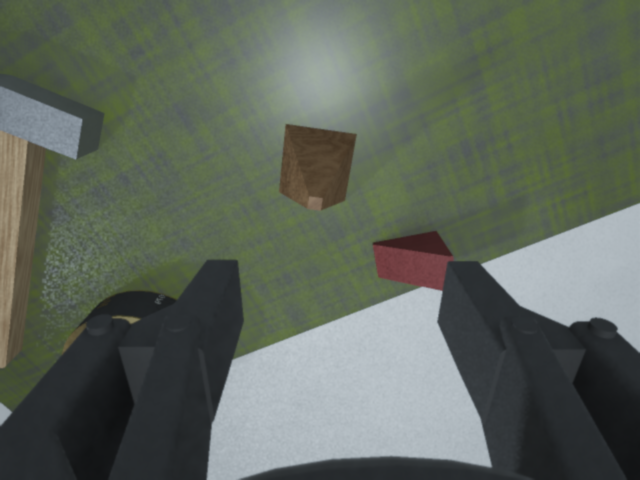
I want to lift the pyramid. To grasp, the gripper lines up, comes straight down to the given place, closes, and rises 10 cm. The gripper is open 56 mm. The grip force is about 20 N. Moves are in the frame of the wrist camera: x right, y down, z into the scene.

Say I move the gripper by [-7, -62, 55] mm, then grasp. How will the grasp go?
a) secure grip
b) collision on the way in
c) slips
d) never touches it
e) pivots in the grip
d

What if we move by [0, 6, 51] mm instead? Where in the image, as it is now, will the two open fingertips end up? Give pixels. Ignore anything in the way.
[266, 289] and [402, 290]

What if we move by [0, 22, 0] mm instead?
[241, 369] and [442, 370]
